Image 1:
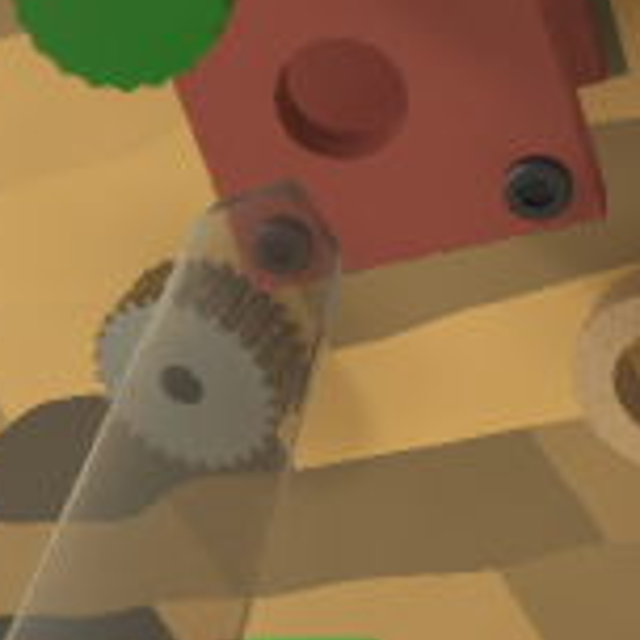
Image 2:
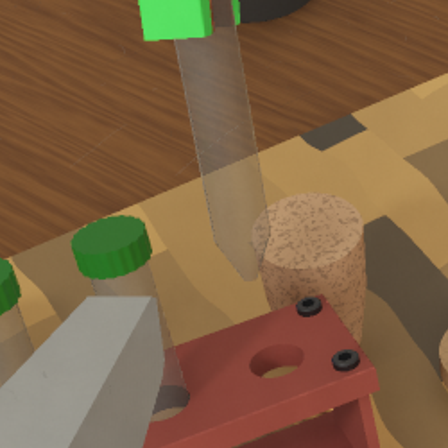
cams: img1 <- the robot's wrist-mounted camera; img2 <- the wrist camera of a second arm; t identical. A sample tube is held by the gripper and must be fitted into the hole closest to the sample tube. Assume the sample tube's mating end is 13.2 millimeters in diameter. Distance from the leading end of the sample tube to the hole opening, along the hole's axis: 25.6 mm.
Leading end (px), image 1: (288, 195)
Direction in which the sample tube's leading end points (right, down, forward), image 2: [0.07, 0.85, 0.52]
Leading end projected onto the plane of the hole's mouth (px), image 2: (272, 363)
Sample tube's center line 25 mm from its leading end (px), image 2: (233, 185)
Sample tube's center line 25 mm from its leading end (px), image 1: (231, 351)
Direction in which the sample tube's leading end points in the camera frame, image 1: [0.31, -0.50, 0.81]
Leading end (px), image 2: (250, 277)

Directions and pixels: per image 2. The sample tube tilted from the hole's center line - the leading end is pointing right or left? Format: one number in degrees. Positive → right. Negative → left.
-3.2

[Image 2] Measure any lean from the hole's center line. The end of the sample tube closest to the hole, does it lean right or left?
It leans left.
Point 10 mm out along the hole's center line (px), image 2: (268, 327)
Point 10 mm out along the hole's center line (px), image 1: (325, 137)
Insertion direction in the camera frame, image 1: [0.31, -0.45, 0.84]

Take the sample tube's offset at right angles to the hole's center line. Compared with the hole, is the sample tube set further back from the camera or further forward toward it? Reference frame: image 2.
Further forward

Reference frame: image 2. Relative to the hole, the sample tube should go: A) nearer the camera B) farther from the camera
B
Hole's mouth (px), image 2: (276, 360)
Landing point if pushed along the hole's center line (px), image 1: (330, 89)
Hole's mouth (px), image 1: (340, 99)
